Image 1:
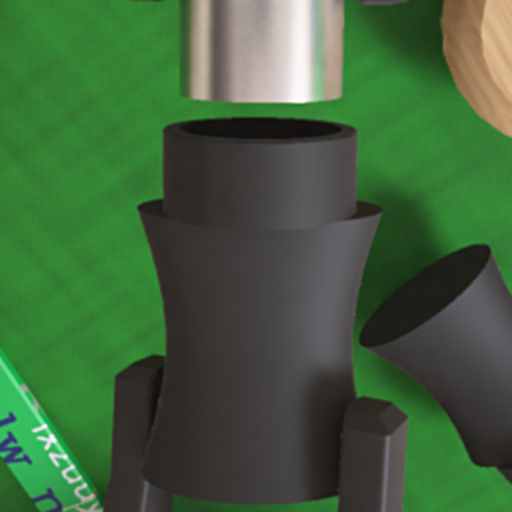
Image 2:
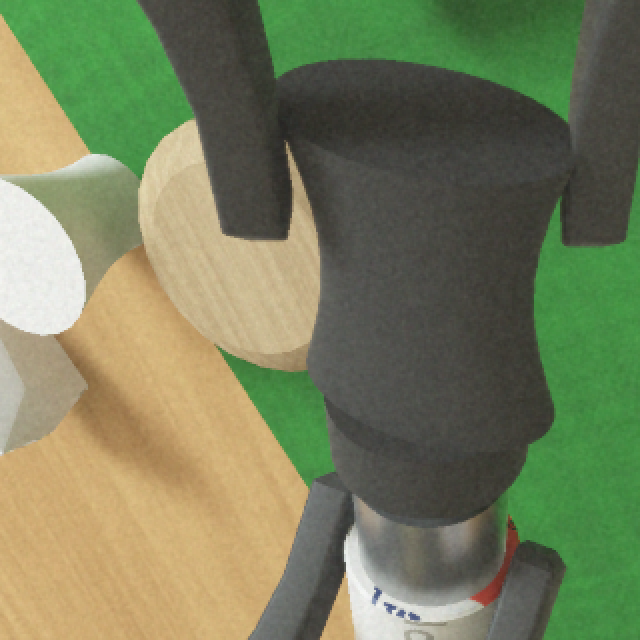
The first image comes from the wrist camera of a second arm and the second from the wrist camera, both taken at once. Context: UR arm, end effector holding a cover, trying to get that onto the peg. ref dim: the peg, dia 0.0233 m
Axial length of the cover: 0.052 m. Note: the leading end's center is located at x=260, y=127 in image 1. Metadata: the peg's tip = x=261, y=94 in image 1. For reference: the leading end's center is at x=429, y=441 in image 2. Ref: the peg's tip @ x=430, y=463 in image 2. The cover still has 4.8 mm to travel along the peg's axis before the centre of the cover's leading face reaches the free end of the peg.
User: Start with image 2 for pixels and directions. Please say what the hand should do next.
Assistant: It's lined up and straight, so slide it straight on.
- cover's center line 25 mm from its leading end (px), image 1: x=259, y=294
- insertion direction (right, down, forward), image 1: [0.02, -0.99, -0.15]
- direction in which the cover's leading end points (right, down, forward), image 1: [0.02, -0.99, -0.15]
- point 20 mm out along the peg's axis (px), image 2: x=427, y=365
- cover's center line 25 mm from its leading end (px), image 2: x=426, y=309
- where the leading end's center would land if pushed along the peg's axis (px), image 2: x=430, y=463
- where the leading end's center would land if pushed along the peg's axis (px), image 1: x=261, y=94
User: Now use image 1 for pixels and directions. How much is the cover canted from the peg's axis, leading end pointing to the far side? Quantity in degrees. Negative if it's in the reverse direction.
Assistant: 0.0
